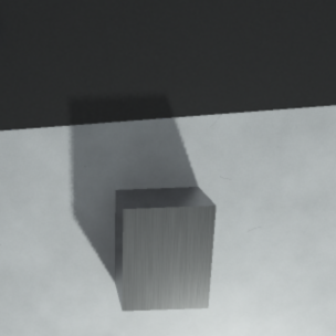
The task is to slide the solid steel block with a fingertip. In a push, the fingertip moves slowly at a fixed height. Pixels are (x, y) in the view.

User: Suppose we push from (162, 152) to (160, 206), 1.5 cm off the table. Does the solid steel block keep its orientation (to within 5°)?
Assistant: Yes.
